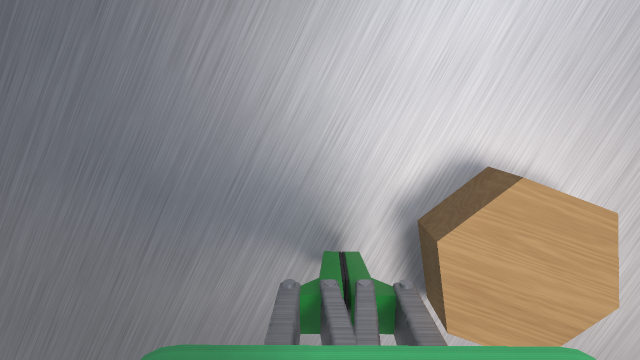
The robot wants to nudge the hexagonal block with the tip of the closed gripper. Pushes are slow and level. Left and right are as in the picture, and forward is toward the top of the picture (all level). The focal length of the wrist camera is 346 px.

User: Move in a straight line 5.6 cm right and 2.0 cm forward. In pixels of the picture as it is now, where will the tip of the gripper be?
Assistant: (460, 227)

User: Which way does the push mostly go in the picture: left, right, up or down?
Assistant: right

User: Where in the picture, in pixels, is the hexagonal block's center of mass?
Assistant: (510, 260)

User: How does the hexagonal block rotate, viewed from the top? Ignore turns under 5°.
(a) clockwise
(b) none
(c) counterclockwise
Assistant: a
